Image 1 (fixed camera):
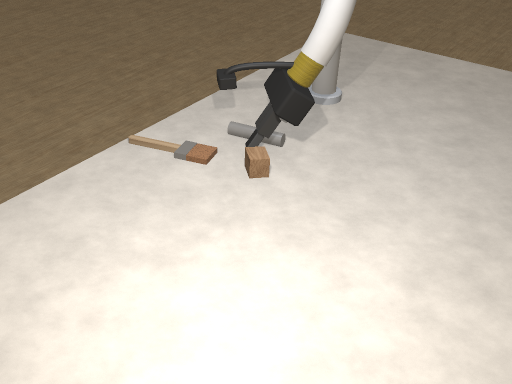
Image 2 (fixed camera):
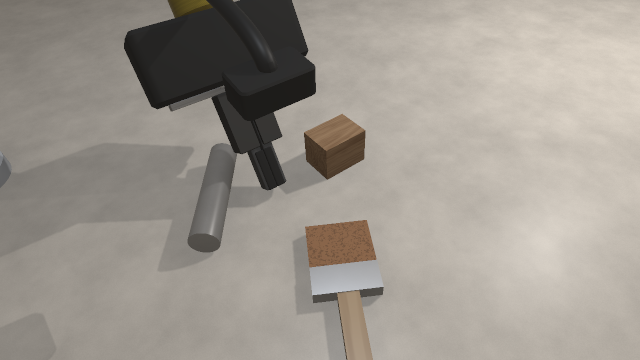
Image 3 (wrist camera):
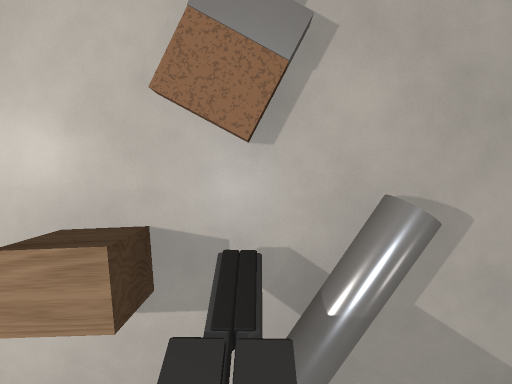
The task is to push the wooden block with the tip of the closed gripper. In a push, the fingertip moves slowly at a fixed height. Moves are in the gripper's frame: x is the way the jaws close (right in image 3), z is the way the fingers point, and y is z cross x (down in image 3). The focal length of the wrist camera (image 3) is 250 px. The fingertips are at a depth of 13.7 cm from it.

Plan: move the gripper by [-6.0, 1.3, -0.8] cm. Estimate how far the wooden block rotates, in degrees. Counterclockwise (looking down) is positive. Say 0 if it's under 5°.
-15

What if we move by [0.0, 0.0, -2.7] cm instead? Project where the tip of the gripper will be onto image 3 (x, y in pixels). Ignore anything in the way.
[236, 308]

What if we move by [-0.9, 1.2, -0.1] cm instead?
[225, 277]

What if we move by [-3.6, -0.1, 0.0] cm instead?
[174, 259]

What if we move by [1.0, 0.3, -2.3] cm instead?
[258, 305]
